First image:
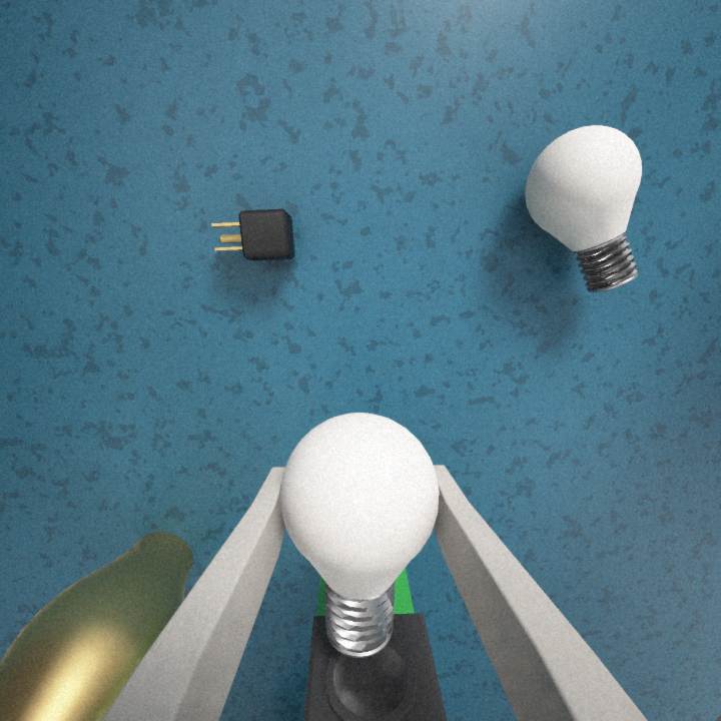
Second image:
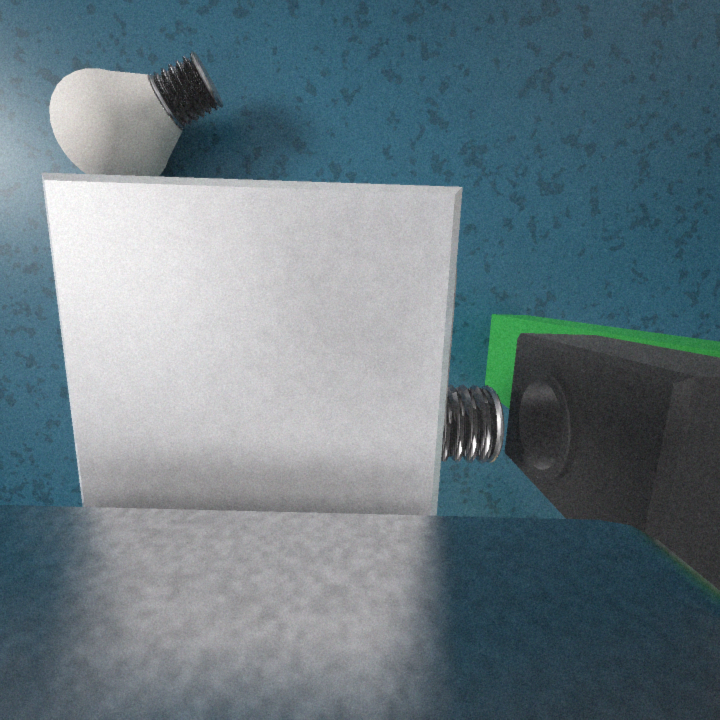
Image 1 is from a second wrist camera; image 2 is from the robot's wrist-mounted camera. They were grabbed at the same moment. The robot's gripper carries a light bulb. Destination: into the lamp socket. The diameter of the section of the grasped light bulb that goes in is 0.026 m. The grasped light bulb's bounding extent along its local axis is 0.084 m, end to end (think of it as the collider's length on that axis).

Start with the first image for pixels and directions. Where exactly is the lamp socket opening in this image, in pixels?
[370, 675]

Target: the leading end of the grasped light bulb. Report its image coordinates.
[359, 626]

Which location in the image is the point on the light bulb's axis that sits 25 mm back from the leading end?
[359, 571]

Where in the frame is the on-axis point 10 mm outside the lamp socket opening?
[370, 653]

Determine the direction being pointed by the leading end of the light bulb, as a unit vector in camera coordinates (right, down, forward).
[0.00, 0.97, 0.24]

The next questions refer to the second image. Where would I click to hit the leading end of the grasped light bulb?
[490, 423]

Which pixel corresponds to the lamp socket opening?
[538, 424]

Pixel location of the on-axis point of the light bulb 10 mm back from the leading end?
[460, 423]

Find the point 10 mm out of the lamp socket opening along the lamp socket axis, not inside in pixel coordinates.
[505, 423]

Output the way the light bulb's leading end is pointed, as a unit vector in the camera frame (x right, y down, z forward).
[1.00, 0.03, 0.01]

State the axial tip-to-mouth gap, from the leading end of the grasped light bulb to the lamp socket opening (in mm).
11.0

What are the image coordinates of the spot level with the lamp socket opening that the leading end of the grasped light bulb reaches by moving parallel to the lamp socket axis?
[522, 424]

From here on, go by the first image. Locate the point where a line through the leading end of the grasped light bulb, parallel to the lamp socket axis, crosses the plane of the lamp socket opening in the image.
[359, 649]

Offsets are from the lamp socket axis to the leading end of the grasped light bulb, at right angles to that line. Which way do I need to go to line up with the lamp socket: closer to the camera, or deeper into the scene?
Closer to the camera.

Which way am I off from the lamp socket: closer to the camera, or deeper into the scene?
Deeper into the scene.

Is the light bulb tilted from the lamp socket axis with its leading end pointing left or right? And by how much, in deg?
0°

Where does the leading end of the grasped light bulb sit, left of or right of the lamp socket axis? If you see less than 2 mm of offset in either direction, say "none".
left

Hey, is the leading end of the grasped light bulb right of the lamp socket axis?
no
